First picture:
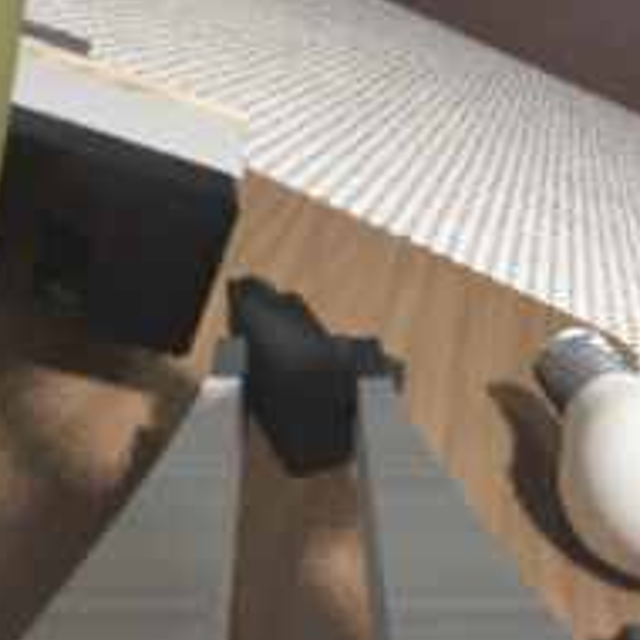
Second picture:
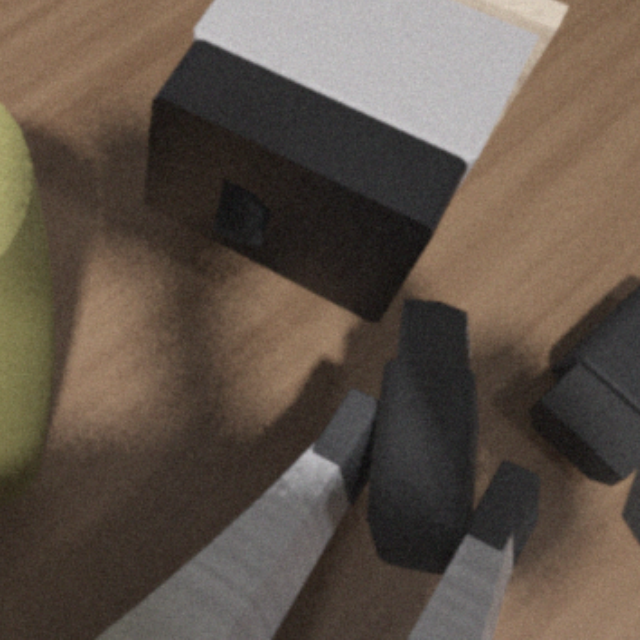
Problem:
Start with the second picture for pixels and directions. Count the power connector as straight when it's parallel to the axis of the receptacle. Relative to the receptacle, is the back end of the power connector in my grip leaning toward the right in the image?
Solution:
Yes
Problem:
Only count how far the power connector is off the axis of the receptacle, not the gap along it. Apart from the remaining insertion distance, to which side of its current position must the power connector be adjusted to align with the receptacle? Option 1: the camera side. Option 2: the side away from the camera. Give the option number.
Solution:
2
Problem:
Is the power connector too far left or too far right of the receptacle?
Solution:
right
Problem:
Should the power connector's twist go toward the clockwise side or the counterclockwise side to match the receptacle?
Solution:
clockwise
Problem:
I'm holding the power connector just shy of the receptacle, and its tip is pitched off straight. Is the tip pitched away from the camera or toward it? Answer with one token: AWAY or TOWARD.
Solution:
AWAY
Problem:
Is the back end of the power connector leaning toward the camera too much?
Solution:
Yes
